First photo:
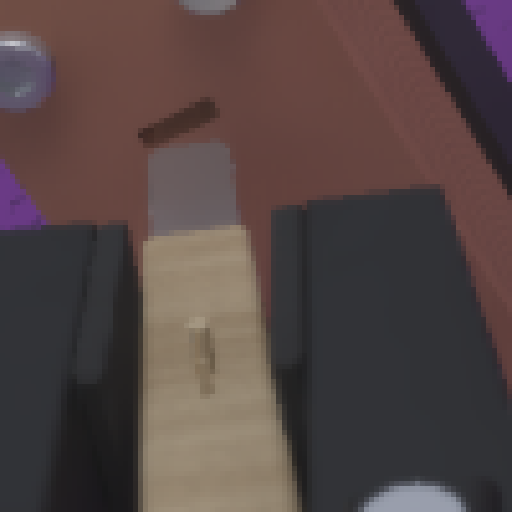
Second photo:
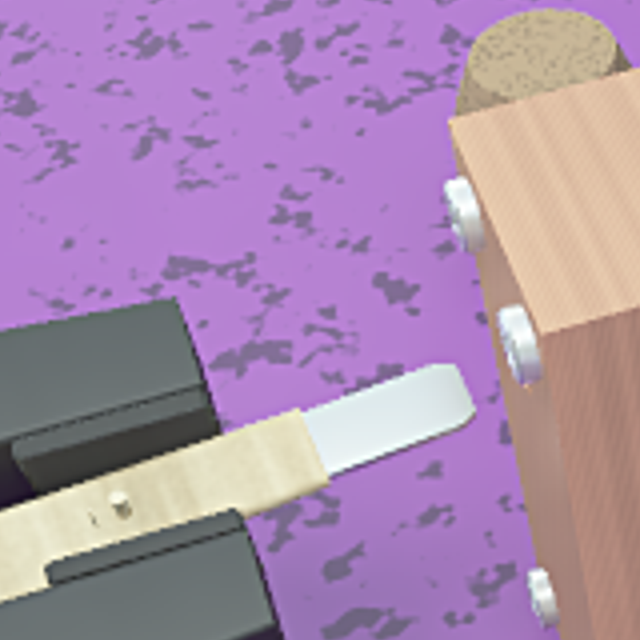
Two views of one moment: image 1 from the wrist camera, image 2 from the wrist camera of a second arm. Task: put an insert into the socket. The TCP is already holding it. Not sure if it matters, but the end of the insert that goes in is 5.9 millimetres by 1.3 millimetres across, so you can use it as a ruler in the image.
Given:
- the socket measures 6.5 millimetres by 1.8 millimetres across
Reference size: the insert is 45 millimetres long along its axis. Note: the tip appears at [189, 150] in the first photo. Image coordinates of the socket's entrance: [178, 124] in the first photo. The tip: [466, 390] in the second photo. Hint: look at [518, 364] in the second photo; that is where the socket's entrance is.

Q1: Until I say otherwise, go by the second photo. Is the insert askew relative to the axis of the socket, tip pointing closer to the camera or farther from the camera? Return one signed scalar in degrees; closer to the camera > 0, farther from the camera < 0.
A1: -4
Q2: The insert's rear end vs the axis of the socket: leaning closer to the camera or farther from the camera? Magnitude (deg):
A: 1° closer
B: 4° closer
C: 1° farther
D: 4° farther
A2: B
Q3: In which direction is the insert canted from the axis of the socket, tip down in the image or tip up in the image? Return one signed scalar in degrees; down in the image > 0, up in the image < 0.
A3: -4
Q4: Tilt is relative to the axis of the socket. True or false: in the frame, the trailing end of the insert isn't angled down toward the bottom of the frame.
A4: False
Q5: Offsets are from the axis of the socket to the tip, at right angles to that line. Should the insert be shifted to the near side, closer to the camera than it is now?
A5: No
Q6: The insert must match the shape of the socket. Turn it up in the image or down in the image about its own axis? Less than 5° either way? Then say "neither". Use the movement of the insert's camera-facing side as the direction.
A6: up
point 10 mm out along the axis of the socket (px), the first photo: [170, 195]
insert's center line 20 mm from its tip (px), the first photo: [201, 300]
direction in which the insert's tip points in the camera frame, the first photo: [-0.13, -0.31, 0.94]
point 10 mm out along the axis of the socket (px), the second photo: [402, 398]
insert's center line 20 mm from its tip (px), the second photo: [236, 476]
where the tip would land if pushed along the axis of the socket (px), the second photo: [522, 373]
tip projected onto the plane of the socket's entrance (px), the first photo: [192, 117]
